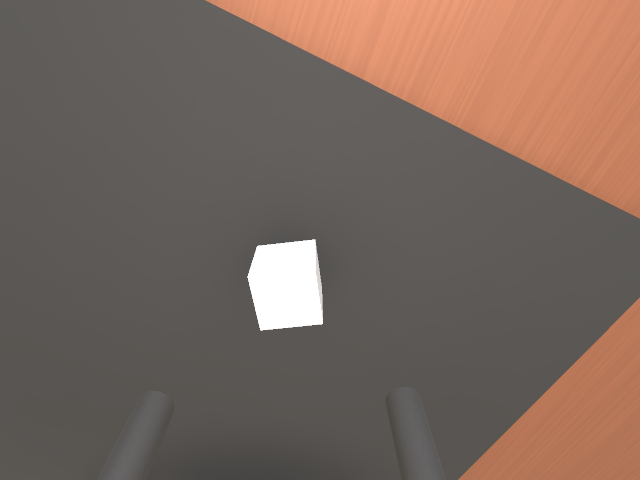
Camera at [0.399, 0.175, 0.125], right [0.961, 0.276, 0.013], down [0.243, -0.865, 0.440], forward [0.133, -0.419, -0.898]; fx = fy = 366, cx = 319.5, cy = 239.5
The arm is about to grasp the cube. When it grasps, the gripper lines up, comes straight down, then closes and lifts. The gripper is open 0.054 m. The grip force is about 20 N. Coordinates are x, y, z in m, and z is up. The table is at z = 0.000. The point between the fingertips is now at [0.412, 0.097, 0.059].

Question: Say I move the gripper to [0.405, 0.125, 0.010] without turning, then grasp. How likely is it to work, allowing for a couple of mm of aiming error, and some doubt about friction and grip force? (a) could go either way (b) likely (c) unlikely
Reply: c
